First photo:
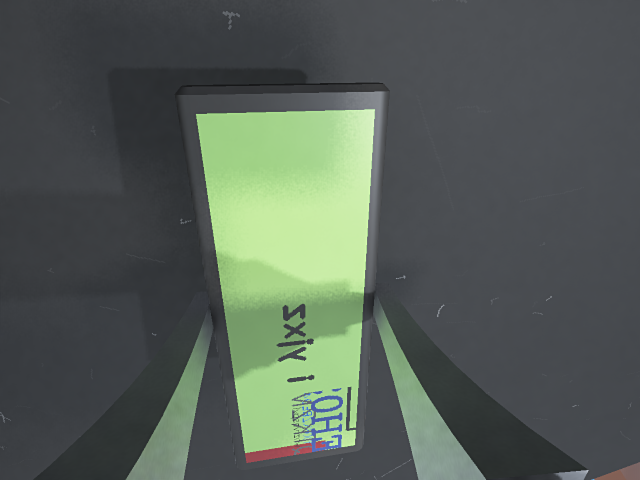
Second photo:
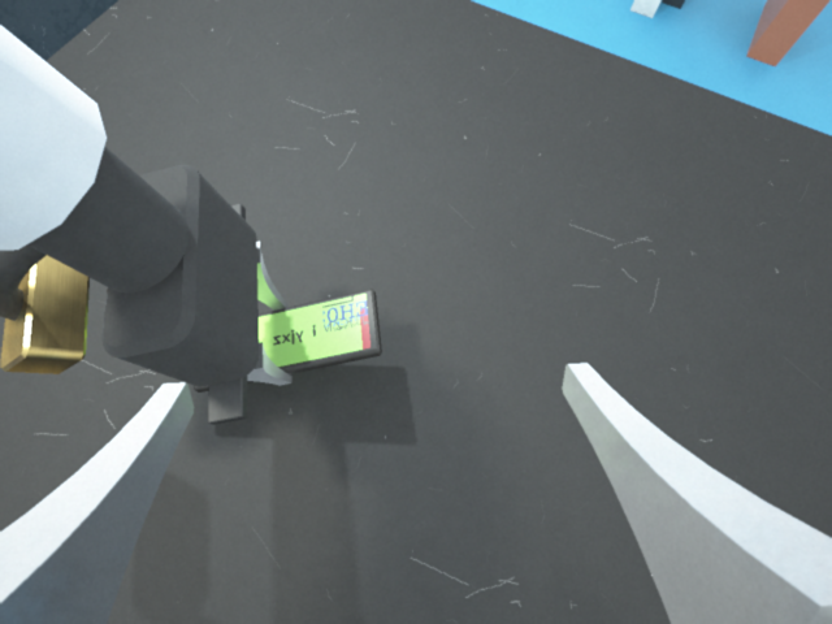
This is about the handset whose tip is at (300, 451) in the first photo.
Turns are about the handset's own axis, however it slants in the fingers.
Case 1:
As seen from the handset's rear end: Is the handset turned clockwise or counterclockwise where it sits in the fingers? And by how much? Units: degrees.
5 degrees counterclockwise
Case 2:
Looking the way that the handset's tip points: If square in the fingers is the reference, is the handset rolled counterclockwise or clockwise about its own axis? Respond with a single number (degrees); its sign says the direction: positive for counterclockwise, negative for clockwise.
5
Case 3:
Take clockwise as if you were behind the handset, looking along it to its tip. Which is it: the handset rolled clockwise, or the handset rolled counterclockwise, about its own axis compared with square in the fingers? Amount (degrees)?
5 degrees counterclockwise
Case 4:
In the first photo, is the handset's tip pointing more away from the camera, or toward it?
away
